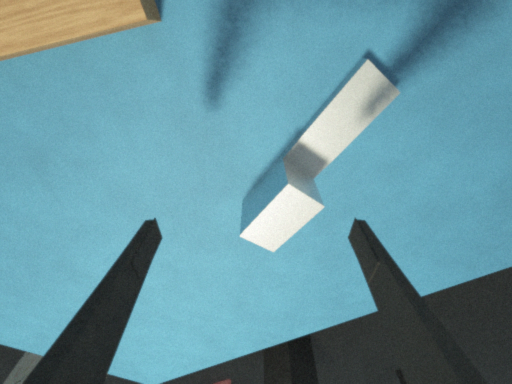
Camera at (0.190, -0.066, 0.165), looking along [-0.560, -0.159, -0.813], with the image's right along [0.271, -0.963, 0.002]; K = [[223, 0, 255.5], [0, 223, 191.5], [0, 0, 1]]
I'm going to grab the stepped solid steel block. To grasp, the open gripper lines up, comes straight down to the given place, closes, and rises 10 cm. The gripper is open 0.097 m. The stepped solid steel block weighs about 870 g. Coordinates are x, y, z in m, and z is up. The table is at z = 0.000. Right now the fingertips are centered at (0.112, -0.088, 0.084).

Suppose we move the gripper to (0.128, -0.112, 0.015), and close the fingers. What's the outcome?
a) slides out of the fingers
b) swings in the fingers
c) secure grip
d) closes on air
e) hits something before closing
a

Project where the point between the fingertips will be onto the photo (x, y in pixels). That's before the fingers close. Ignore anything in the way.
(291, 152)

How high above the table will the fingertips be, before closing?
0.015 m
